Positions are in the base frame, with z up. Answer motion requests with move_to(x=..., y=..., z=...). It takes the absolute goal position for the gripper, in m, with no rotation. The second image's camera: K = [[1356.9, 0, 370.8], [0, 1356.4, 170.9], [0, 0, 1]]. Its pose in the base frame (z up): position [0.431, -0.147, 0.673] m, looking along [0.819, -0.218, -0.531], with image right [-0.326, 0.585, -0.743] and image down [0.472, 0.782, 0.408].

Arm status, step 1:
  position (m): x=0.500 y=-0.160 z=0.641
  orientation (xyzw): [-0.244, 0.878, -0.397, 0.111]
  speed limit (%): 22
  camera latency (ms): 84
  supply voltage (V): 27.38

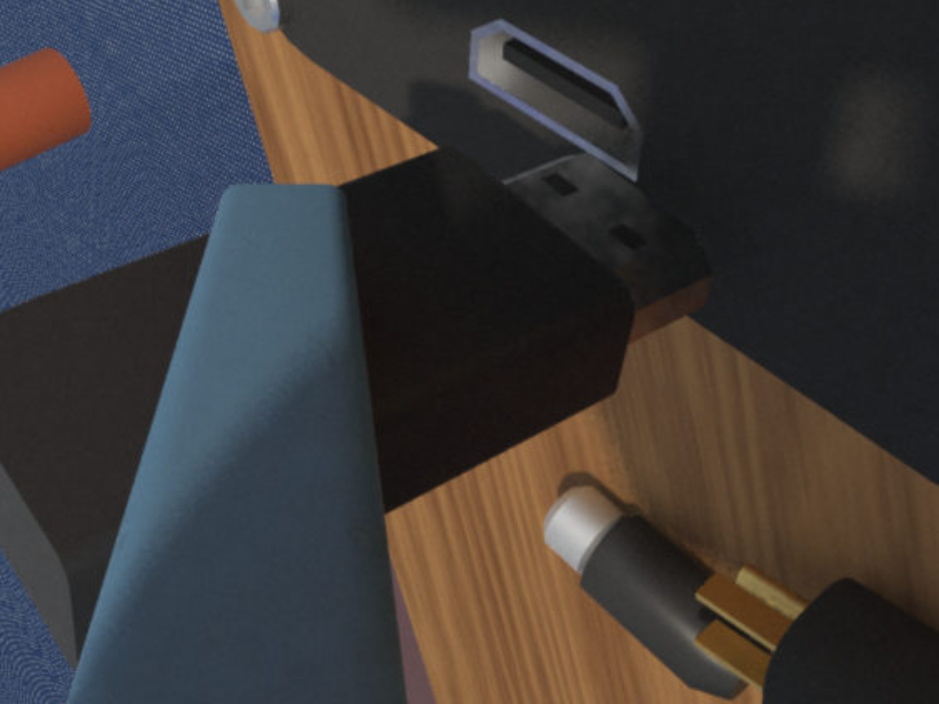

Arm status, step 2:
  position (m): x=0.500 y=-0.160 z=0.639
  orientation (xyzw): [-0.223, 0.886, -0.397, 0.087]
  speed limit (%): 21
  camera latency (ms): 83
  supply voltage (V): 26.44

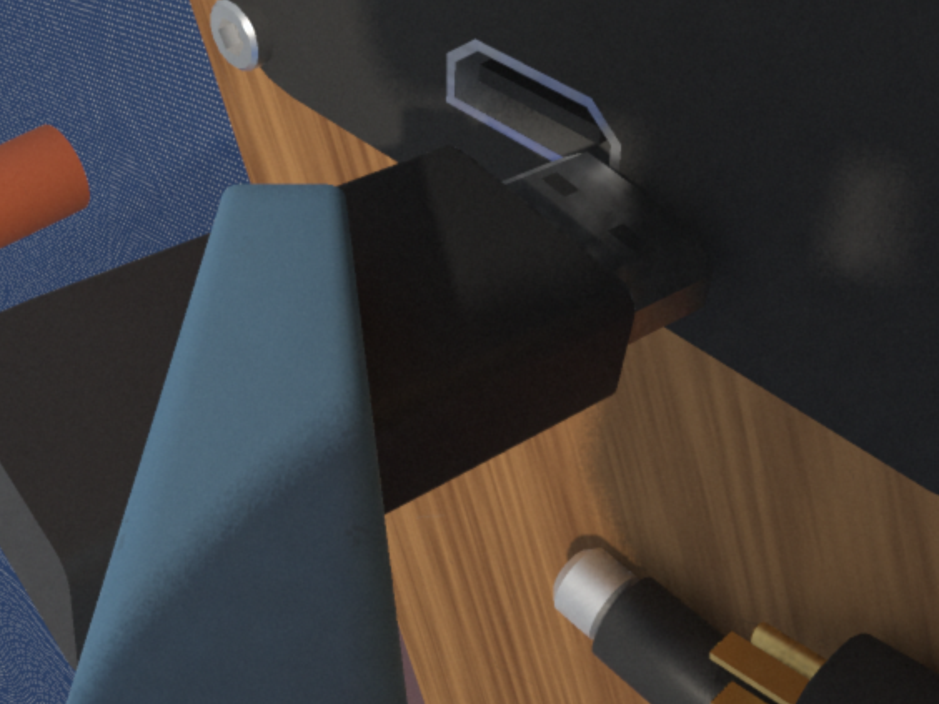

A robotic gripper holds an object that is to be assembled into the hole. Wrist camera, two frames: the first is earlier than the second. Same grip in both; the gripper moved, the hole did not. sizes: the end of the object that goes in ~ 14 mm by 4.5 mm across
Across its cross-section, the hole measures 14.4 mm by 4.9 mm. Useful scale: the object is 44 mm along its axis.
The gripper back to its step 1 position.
move_to(x=0.500, y=-0.160, z=0.641)
